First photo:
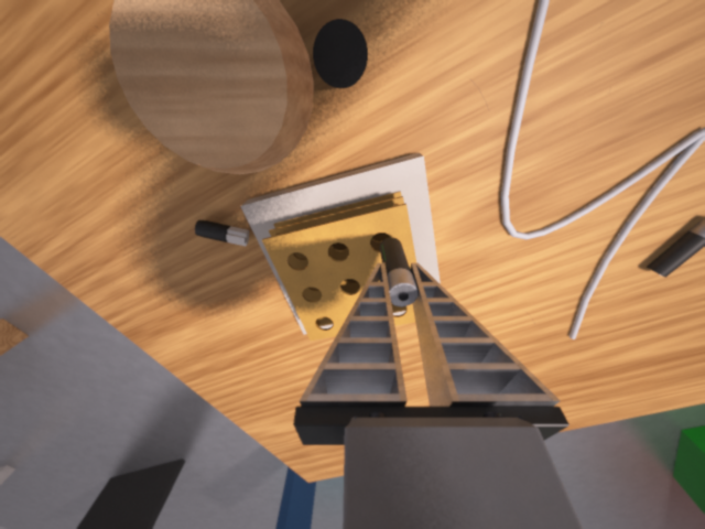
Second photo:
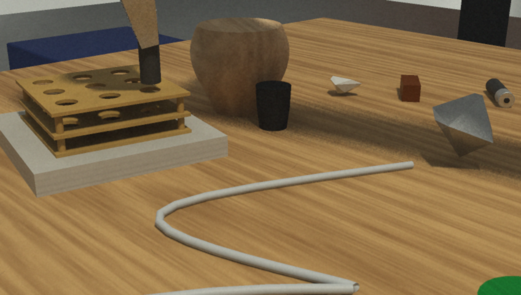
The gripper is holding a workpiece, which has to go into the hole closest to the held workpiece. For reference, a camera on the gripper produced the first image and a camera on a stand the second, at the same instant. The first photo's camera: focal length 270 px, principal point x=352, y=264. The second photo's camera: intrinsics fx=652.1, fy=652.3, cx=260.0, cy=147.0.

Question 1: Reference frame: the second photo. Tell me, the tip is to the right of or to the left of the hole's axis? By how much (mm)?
0.9 mm right
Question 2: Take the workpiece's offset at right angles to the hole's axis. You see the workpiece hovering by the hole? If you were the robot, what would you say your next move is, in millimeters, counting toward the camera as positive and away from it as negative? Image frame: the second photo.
-5.4 mm
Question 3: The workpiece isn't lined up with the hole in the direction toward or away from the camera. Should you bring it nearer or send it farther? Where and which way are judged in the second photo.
Farther
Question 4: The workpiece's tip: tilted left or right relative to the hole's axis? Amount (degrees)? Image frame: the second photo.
1 deg right
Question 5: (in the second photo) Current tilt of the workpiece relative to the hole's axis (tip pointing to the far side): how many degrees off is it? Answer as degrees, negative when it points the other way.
2
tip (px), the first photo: x=390, y=247
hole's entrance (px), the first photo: x=381, y=242
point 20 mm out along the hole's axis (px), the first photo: x=383, y=257
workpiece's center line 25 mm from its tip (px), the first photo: x=396, y=268
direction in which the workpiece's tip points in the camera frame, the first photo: [0.00, -0.52, 0.85]
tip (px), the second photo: x=150, y=82
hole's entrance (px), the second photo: x=150, y=89
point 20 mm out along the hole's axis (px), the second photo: x=148, y=61
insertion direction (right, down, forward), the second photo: [0.00, 0.94, 0.35]
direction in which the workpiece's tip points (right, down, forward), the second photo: [0.00, 0.92, 0.38]
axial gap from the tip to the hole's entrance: 6.9 mm
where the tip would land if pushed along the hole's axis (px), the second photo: x=151, y=91
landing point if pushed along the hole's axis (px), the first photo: x=389, y=242
